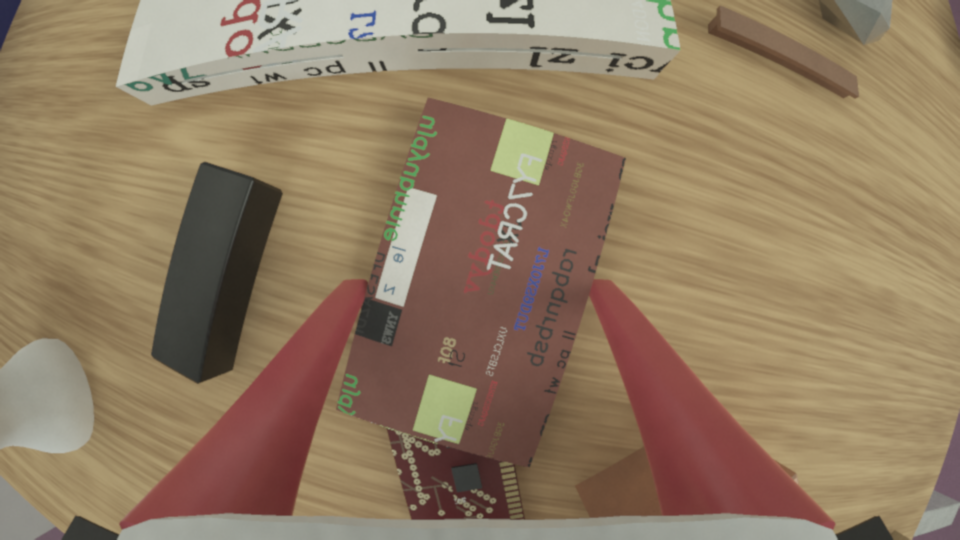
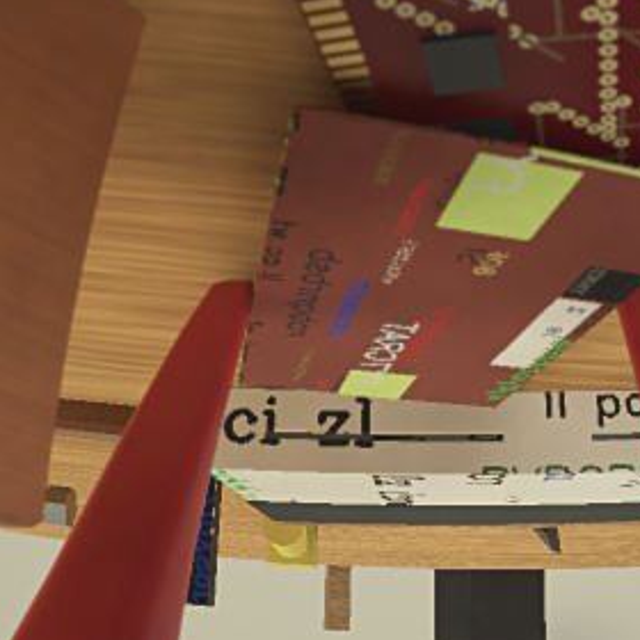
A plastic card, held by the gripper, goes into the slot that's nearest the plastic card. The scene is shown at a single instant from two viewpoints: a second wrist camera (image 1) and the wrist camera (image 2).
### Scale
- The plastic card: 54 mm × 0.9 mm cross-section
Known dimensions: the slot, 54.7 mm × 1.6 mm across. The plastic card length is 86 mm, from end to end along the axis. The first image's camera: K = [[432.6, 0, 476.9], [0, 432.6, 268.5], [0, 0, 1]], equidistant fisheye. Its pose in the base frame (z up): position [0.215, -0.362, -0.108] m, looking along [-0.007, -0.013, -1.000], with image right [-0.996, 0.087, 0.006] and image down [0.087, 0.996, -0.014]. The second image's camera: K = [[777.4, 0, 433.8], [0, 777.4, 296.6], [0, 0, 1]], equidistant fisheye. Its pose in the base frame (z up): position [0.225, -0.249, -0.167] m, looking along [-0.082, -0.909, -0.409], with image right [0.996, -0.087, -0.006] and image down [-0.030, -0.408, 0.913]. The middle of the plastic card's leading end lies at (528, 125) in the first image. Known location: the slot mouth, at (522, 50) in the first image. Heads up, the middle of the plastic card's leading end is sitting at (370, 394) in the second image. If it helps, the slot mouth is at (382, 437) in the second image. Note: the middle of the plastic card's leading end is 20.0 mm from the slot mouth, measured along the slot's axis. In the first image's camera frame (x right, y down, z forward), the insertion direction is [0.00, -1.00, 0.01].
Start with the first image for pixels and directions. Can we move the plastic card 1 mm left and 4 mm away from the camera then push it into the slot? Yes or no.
No. That move goes the wrong way. Swing the plastic card's back end 17 deg right, pivoting on its tip. Shift the plastic card 1 mm left and 4 mm toward the camera. Then slide it straight in.
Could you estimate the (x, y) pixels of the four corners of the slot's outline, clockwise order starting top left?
(419, 49), (620, 56), (618, 59), (420, 52)
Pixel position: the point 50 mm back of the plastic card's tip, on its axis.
(471, 313)
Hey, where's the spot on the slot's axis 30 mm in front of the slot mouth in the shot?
(525, 157)
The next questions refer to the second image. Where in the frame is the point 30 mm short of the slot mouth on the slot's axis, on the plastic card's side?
(372, 399)
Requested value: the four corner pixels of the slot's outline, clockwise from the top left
(267, 431), (500, 434), (500, 441), (267, 438)
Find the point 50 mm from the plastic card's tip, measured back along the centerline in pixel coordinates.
(444, 291)
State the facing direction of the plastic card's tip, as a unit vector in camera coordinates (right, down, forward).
[-0.29, 0.41, 0.86]
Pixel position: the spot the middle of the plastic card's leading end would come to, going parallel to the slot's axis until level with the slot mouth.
(377, 420)
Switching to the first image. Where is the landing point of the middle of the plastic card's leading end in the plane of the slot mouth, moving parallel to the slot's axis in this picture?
(525, 57)
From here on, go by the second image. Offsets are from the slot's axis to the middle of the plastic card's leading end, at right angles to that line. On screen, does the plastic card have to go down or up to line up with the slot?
Down
